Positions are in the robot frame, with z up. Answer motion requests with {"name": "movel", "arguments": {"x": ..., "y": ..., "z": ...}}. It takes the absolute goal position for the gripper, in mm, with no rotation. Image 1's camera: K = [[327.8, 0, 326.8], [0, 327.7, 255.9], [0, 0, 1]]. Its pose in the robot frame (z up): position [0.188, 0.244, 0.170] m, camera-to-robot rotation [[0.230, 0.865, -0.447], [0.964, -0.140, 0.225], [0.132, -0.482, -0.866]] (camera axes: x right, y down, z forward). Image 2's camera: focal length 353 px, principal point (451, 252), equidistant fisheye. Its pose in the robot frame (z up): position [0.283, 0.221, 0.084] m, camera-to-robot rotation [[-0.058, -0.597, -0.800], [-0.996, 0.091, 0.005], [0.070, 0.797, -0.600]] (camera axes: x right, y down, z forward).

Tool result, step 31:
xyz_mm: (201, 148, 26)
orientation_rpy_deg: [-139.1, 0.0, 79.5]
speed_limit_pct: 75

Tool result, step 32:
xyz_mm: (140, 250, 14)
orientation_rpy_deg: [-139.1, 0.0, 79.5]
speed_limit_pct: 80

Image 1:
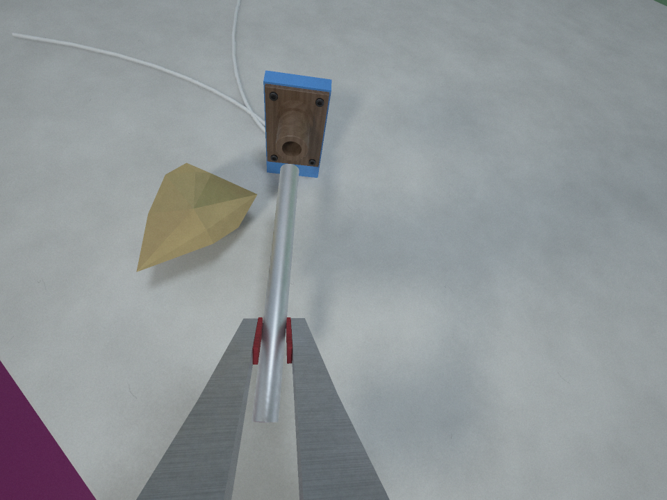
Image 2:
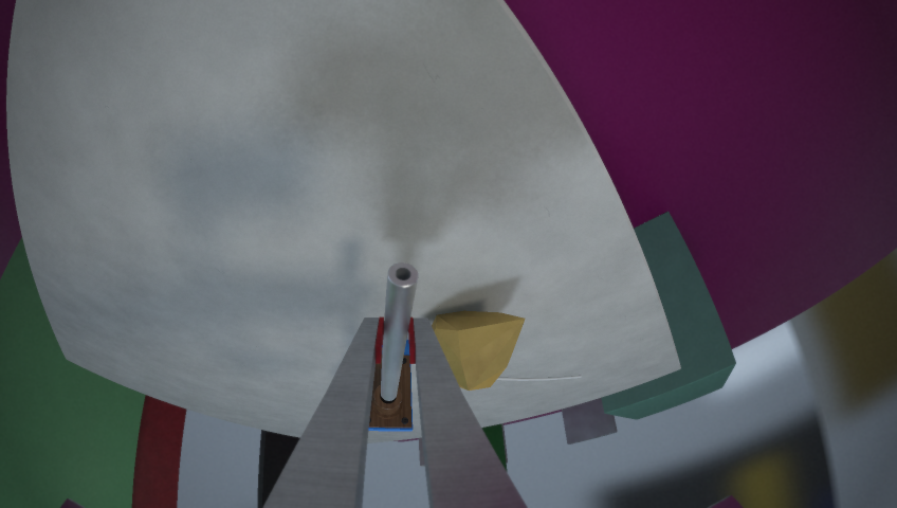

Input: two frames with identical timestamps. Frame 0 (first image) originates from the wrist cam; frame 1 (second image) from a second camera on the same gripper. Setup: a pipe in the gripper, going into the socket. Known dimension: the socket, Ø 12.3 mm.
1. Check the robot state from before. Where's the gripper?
(140, 250, 14)
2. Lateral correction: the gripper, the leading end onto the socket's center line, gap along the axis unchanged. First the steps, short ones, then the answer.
Now at (140, 250, 14)
Move by (0, 0, -3)
x: 140 + 0 = 140
y: 250 + 0 = 250
z: 14 - 3 = 11
=> {"name": "movel", "arguments": {"x": 140, "y": 250, "z": 11}}
